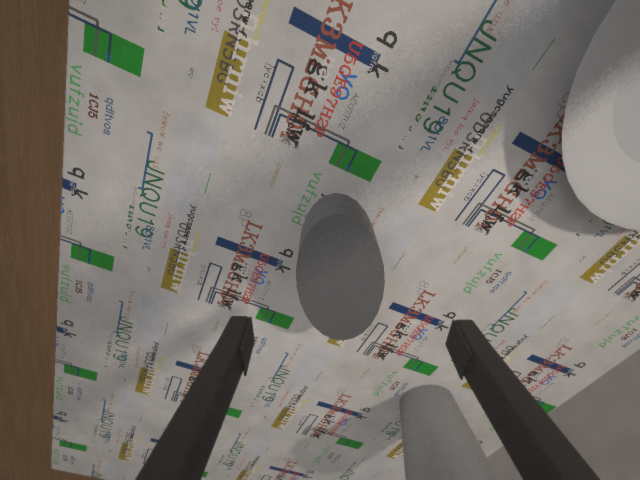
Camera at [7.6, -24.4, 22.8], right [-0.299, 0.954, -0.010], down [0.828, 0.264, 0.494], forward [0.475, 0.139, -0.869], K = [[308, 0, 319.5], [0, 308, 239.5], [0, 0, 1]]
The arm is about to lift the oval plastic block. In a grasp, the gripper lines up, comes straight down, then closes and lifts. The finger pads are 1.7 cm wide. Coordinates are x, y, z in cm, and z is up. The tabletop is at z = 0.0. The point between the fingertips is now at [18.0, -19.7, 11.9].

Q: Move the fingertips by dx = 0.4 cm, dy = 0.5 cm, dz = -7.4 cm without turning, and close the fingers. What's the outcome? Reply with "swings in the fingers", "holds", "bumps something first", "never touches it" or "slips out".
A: never touches it
